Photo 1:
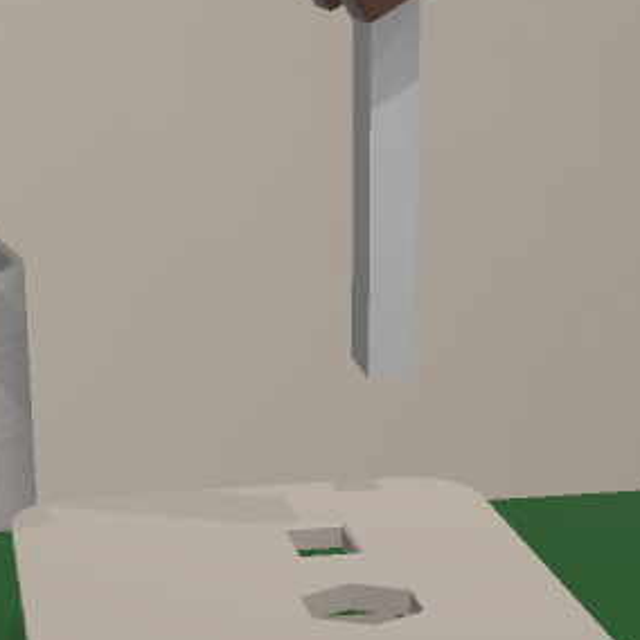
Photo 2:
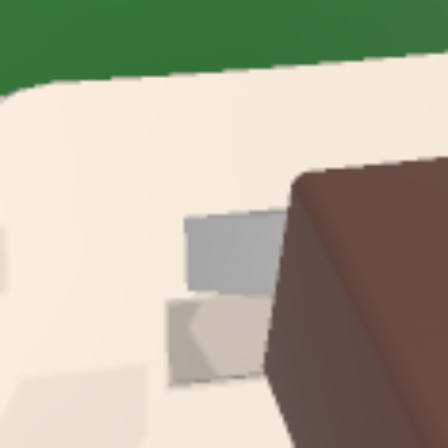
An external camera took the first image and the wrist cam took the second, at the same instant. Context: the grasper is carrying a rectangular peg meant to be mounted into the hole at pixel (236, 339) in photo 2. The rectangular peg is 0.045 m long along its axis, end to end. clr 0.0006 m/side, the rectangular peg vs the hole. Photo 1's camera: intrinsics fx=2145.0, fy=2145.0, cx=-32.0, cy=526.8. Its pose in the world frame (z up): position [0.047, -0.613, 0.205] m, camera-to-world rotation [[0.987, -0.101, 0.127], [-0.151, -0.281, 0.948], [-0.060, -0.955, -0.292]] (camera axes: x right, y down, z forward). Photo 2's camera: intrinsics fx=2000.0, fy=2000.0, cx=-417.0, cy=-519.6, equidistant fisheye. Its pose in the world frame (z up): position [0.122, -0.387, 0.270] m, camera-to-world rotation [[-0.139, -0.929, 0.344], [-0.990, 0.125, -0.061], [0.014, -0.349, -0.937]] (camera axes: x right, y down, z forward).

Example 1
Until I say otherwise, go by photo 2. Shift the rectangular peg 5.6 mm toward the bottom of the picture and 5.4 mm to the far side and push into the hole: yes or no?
No. Swing the rectangular peg's tail end 2° to the near side, pivoting on its tip. Then make that move, and slide it straight in.
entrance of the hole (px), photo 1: (322, 539)
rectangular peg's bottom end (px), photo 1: (382, 366)
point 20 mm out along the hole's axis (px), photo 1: (319, 328)
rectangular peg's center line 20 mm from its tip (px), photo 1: (384, 152)
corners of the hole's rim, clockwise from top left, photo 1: (285, 526), (341, 523), (360, 551), (301, 555)
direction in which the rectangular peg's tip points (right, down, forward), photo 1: [0.06, 0.94, 0.33]
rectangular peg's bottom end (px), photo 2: (249, 248)
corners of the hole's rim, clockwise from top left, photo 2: (169, 304), (299, 291), (302, 372), (171, 386)
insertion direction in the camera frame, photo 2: [-0.01, 0.35, 0.94]
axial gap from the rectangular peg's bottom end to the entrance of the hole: 15.1 mm
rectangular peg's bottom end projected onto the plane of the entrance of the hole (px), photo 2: (171, 245)
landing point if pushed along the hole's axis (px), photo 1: (383, 521)
